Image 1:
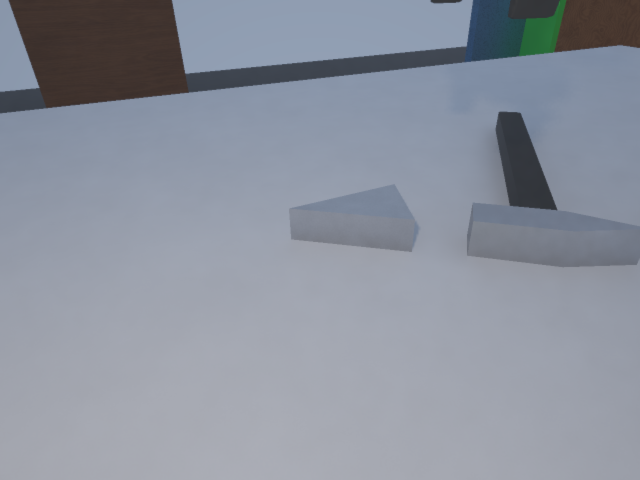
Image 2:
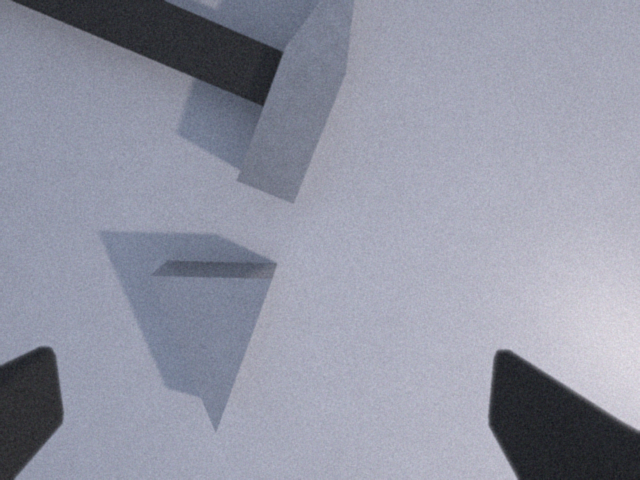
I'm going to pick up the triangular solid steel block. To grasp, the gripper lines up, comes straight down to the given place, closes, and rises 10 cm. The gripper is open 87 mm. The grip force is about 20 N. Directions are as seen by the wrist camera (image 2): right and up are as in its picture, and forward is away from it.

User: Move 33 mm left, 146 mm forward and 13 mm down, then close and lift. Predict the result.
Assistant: It's held firmly, and lifts cleanly.

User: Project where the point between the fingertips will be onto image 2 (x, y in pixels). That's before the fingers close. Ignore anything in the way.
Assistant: (236, 325)

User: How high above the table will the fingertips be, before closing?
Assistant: 6 mm
